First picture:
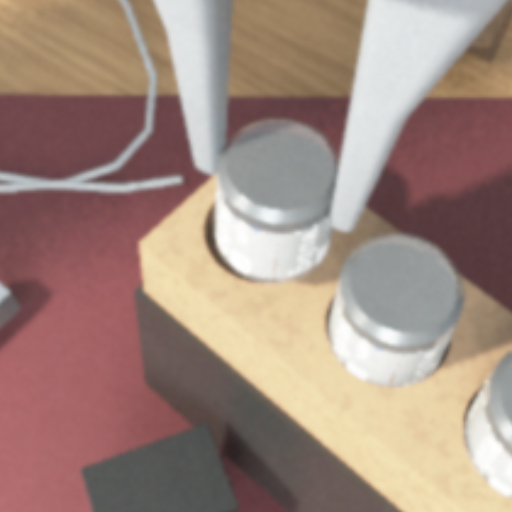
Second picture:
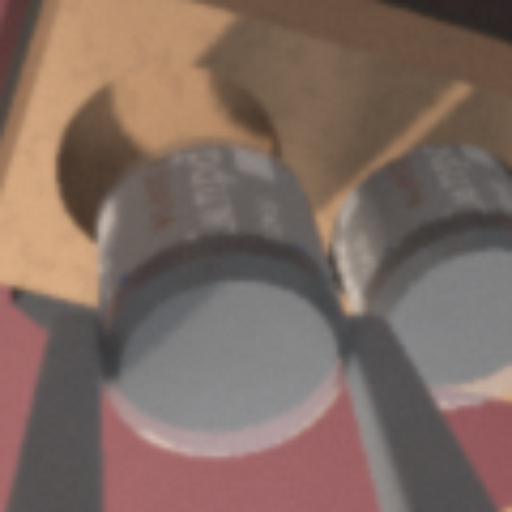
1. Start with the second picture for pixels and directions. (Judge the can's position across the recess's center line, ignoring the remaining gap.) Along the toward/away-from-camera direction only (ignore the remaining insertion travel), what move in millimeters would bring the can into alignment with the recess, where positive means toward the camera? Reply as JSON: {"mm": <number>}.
{"mm": 5}
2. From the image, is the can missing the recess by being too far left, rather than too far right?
No
